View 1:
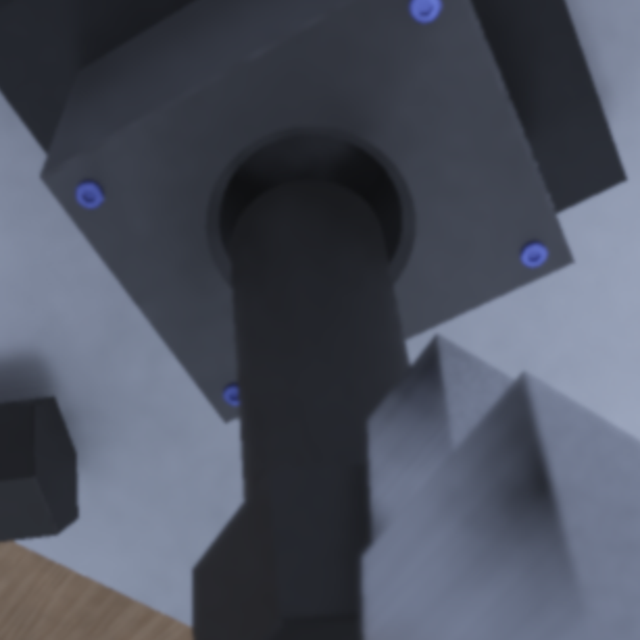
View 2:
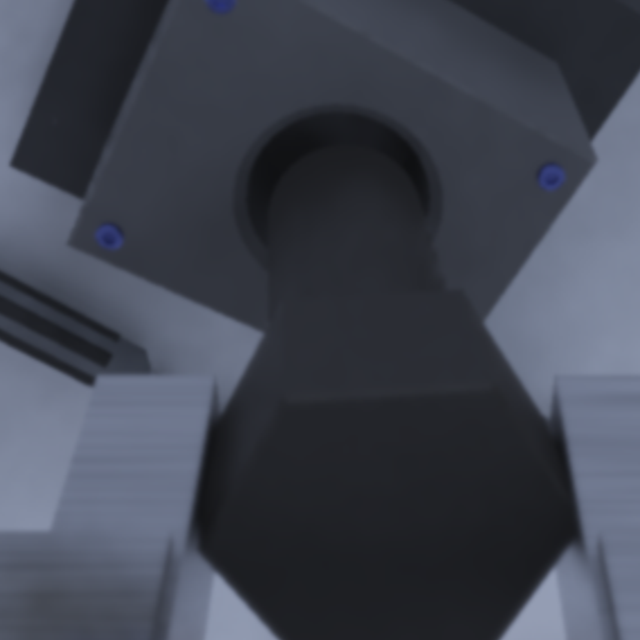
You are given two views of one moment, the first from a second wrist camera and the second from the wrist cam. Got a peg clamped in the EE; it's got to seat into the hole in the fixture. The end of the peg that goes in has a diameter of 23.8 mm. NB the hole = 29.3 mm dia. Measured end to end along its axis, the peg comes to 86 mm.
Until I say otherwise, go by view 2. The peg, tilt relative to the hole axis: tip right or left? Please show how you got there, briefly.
Tip at x=344, y=215
50 mm back along its center line: x=367, y=362
If it were straight, that would be at x=345, y=400
The difference has a component of 20.9 px right
At about 8.27 px/mm, that's 20.9 / 8.27 = 2.5 mm
Its back end leans asin(2.5 / 50) = 3° that way, so its tip points left
=> Left
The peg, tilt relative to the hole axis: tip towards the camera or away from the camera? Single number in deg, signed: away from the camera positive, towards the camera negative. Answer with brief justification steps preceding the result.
Tip at x=344, y=215
50 mm back along its center line: x=367, y=362
If it were straight, that would be at x=345, y=400
The difference has a component of 36.2 px towards the camera
At about 6.84 px/mm, that's 36.2 / 6.84 = 5.3 mm
Its back end leans asin(5.3 / 50) = 6° that way, so its tip points away from the camera
=> +6
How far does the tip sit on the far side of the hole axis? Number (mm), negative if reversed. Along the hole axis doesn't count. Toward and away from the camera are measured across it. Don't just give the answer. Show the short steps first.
View 2: tip at x=344, y=215, hole at x=338, y=205
View 1: tip at x=306, y=242, hole at x=311, y=230
Let g be the gap along the axis, d the offset away from view 2's camera, and s the offset to the right in view 2
s ≈ 1.0 mm
In view 2 it looks 1.5 mm out along the axis: 0.44 g + 0.9 d - 0.01 s = 1.5
In view 1 it looks 1.8 mm out along the axis: 0.45 g - 0.51 d + 0.73 s = 1.8
Solving: g = 2.8 mm, d = 0.3 mm
=> +0.3
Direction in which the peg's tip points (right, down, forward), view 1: [-0.09, -0.76, 0.64]
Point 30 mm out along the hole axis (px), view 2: x=338, y=302
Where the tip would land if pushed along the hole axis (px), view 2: x=344, y=208
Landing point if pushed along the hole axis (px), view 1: x=306, y=234
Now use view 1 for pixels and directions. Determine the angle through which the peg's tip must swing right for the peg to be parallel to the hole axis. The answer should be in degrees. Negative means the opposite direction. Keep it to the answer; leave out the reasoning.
+3
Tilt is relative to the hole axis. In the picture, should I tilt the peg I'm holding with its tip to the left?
No
